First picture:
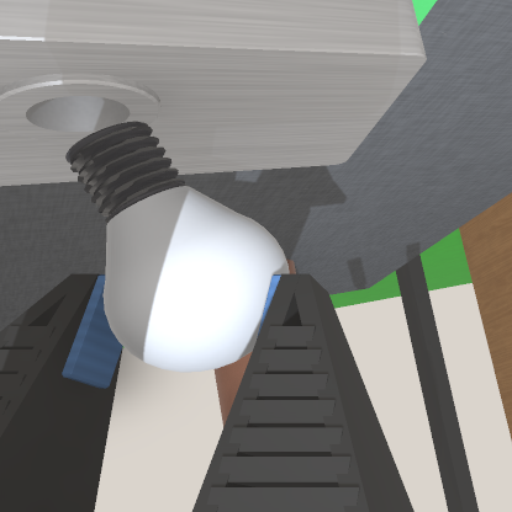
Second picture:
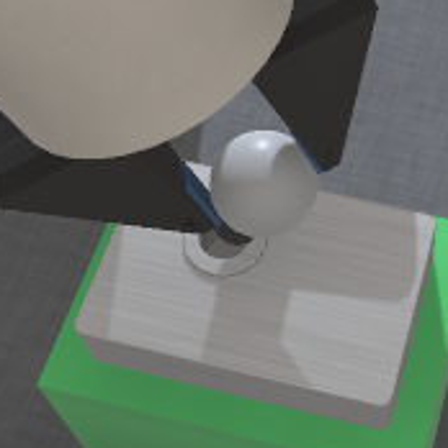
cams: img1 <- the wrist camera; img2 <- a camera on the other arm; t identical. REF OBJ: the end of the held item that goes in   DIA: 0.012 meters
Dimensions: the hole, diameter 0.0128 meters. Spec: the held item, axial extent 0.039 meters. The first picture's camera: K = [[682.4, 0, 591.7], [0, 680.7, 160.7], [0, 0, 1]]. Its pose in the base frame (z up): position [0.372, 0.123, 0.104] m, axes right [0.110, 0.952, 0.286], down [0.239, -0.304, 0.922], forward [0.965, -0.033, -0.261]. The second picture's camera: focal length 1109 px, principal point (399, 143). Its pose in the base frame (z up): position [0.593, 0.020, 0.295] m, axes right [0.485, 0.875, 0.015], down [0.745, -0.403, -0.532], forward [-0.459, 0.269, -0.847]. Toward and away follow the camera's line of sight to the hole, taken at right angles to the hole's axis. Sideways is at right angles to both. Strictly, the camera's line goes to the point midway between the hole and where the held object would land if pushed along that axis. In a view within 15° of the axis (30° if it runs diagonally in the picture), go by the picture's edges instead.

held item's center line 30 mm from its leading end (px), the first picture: (214, 306)
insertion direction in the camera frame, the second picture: [-0.02, 0.53, 0.85]
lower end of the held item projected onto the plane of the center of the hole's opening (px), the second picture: (237, 233)
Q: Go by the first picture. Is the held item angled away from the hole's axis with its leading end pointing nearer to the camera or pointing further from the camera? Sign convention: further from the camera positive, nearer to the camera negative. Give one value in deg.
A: -3
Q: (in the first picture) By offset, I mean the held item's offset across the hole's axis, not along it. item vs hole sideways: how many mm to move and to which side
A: 3.1 mm, left
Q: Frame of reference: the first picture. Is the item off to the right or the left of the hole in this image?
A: The right
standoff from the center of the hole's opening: 5.2 mm
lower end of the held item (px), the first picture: (107, 140)
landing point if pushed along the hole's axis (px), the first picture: (104, 109)
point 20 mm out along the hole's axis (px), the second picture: (214, 197)
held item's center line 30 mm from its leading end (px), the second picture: (268, 178)
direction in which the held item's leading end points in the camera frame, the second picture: [-0.37, 0.40, 0.84]
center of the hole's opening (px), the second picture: (224, 236)
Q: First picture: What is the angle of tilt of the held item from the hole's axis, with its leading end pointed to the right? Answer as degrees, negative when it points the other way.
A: -21
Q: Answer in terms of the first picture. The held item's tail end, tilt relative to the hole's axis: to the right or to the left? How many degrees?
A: right, 21 degrees
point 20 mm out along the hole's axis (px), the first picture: (92, 239)
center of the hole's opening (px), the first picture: (79, 114)
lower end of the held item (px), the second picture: (235, 223)
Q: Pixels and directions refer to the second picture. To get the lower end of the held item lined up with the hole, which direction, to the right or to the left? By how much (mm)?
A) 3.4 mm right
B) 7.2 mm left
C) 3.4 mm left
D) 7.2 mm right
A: C
